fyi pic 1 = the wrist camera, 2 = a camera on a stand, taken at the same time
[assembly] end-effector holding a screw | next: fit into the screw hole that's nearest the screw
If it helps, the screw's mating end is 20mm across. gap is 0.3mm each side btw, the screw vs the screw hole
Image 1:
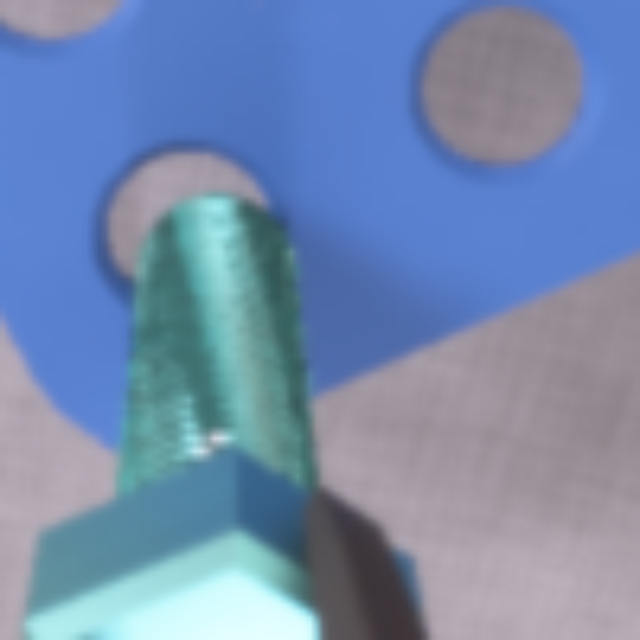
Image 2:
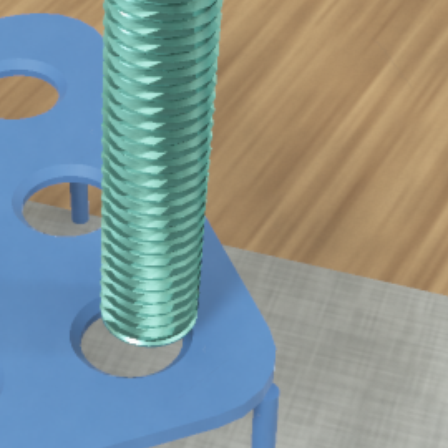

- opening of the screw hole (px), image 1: (189, 235)
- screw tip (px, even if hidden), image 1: (217, 264)
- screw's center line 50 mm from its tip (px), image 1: (217, 421)
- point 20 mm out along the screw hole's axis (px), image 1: (190, 282)
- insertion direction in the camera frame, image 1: [-0.02, -0.39, 0.92]
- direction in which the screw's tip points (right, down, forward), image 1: [0.00, -0.43, 0.90]
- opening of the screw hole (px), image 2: (131, 332)
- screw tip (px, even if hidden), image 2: (149, 313)
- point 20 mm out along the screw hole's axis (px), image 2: (129, 259)
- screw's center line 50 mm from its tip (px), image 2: (157, 118)
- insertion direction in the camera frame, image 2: [-0.04, 0.75, 0.66]
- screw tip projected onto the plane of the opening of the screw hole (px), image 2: (149, 321)
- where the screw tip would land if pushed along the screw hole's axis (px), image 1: (216, 259)

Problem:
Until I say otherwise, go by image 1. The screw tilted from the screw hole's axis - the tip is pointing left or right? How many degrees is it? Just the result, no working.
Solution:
right, 1 degree

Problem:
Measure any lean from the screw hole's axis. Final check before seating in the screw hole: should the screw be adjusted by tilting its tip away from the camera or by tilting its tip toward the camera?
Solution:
It should be adjusted by tilting its tip 2° away from the camera.

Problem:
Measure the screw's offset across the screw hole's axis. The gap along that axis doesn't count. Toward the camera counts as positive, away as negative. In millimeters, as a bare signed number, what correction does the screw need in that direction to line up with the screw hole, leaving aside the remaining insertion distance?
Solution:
3.3

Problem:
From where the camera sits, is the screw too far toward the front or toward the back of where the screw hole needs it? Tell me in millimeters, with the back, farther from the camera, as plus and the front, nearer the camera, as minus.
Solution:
+3.3 mm
